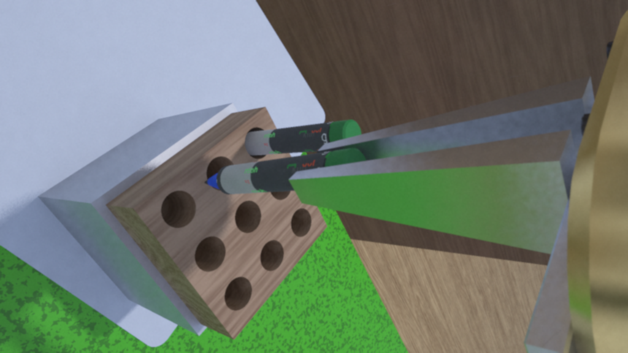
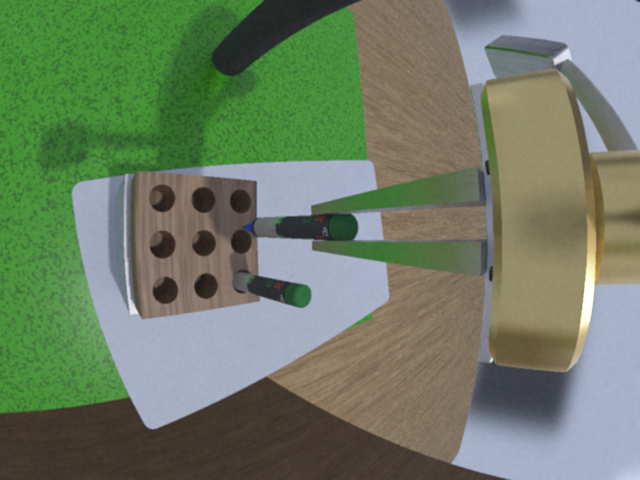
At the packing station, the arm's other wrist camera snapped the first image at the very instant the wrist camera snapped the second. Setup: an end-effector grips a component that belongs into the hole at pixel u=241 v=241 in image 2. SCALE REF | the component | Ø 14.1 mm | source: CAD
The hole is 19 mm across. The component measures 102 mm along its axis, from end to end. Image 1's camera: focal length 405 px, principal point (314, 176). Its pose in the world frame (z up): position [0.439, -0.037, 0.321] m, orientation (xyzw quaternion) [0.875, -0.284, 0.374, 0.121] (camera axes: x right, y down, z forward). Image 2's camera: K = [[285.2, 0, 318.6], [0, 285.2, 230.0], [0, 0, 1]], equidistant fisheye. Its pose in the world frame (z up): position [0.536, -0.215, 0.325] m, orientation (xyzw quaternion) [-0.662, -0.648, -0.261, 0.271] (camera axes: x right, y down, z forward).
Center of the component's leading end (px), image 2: (243, 227)
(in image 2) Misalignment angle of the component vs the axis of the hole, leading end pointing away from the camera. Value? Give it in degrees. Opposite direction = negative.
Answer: -3
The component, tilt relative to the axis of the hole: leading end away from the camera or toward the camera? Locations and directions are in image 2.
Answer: Toward
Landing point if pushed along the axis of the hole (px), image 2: (243, 227)
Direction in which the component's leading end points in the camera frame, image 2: [-0.74, -0.01, 0.68]
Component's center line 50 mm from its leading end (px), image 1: (265, 176)
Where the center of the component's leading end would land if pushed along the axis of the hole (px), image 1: (205, 182)
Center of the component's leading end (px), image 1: (205, 182)
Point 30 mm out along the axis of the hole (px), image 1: (255, 173)
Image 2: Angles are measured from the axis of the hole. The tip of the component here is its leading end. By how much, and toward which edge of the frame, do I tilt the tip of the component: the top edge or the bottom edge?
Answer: 2° toward the bottom edge
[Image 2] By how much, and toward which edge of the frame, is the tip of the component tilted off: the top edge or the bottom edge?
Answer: 2° toward the top edge
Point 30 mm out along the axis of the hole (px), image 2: (262, 242)
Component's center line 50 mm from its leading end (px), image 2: (285, 227)
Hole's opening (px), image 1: (221, 173)
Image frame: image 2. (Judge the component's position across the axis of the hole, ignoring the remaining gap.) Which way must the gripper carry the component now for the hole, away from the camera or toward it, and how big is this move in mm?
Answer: Toward the camera, 1.9 mm.
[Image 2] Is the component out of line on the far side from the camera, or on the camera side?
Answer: On the far side from the camera, 1.9 mm.
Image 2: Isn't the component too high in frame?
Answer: Yes
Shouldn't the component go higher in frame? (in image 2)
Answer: No
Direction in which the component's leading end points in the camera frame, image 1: [-0.71, 0.06, 0.70]
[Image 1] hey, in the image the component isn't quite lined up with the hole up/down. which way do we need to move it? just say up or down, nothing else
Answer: up
